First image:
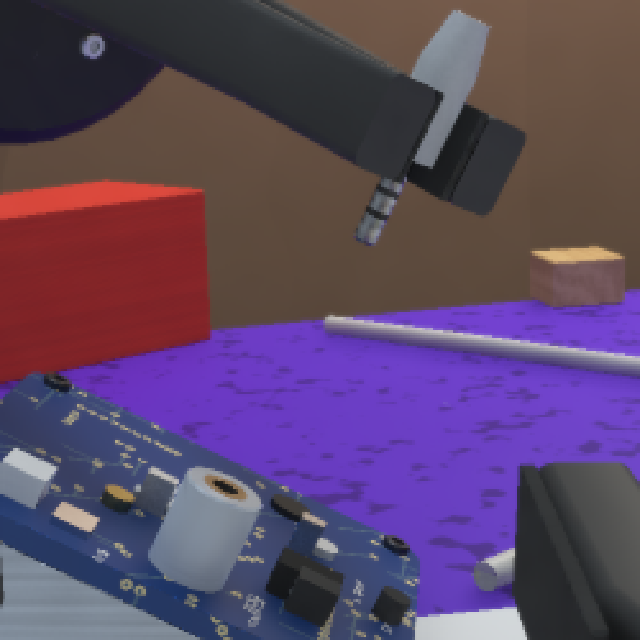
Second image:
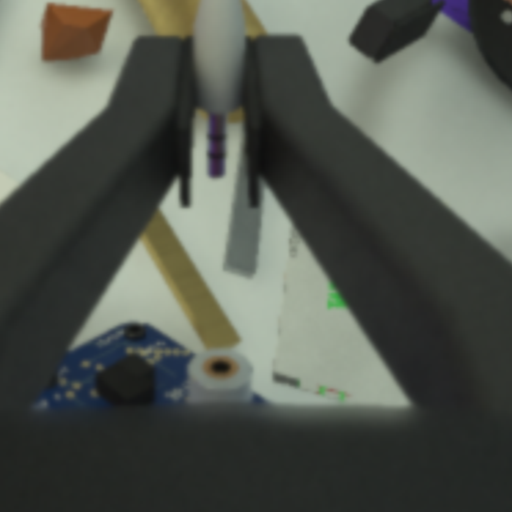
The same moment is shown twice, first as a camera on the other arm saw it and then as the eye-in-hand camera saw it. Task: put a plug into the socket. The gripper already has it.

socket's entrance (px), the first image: (225, 487)
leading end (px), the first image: (363, 241)
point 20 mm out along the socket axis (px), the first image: (280, 373)
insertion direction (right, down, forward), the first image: [-0.42, 0.86, 0.30]
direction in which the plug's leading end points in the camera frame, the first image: [-0.42, 0.86, 0.30]
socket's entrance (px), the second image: (220, 367)
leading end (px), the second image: (215, 175)
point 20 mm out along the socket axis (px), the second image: (223, 287)
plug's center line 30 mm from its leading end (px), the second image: (220, 13)
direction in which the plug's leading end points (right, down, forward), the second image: [-0.02, 0.94, 0.33]
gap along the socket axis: 43.2 mm
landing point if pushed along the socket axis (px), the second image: (210, 361)
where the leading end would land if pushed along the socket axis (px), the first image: (240, 494)

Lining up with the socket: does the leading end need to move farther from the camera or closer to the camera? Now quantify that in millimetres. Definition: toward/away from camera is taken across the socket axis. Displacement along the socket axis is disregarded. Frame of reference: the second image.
closer, 1.6 mm
